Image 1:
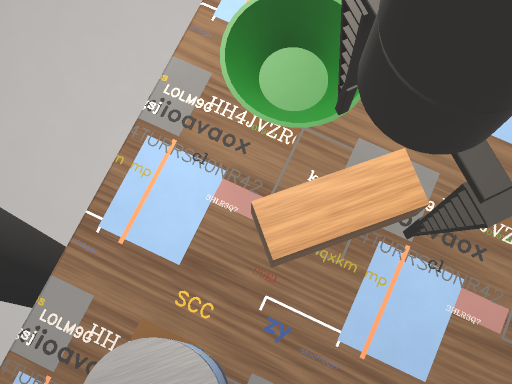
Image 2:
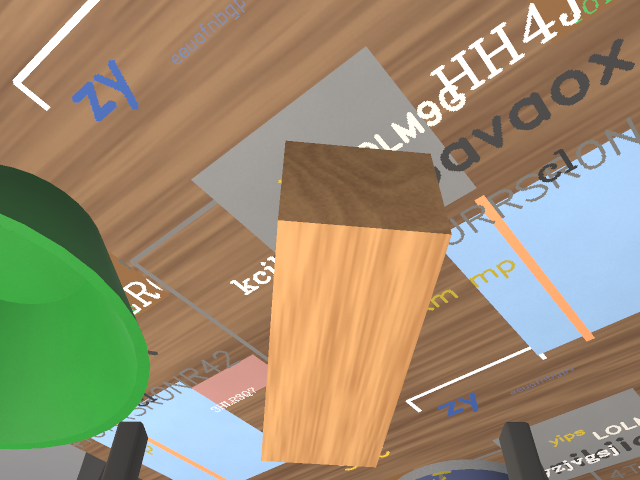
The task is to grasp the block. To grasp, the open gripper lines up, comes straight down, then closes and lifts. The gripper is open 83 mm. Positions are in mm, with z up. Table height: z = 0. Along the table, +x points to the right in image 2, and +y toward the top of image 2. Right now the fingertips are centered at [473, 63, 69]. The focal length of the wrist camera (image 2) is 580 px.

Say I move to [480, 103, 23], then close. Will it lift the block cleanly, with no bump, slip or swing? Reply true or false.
false
